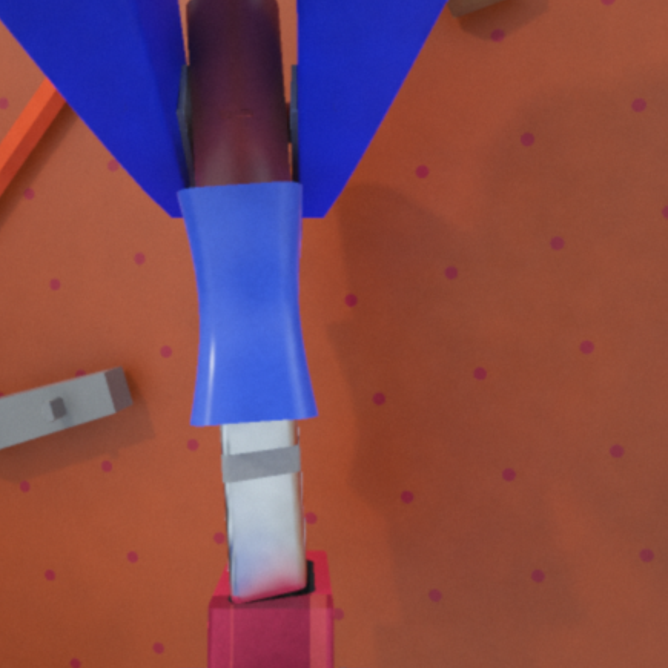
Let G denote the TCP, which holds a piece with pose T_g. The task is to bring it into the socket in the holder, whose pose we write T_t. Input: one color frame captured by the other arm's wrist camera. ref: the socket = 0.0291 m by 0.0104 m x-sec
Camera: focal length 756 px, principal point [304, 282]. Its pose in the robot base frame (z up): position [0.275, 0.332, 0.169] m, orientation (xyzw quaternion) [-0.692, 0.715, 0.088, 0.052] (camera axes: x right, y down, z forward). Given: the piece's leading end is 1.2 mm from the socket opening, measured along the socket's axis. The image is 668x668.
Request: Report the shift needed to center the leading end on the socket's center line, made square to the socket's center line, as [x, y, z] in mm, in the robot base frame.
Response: [-0.4, 0.1, -2.2]

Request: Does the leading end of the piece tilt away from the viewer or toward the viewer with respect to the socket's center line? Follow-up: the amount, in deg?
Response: away, 3°

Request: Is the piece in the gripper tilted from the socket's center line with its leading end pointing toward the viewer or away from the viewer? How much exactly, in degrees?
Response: away, 3°

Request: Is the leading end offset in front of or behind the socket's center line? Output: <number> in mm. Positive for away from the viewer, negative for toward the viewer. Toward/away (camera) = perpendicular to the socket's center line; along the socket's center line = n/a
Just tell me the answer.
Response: -2

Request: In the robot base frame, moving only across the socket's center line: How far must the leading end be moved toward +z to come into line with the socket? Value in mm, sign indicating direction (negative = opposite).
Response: -2

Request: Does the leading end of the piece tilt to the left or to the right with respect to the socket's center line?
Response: right

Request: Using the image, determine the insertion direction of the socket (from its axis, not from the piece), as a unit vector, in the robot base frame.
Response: [-0.98, 0.00, 0.19]

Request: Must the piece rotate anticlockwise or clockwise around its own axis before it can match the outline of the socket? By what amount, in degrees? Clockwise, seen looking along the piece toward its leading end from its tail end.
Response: 0°

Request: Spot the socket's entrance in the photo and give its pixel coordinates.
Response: [275, 575]

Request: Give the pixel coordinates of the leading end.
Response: [272, 570]

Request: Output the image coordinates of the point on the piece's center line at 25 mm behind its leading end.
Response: [262, 401]

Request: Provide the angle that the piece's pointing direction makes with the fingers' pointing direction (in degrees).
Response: 62°

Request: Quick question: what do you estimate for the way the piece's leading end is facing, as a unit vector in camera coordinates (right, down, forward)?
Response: [0.07, 0.99, -0.08]

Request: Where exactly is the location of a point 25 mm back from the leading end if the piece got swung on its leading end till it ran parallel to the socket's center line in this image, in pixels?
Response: [273, 400]

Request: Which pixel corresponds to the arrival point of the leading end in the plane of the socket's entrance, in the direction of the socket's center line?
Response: [272, 578]
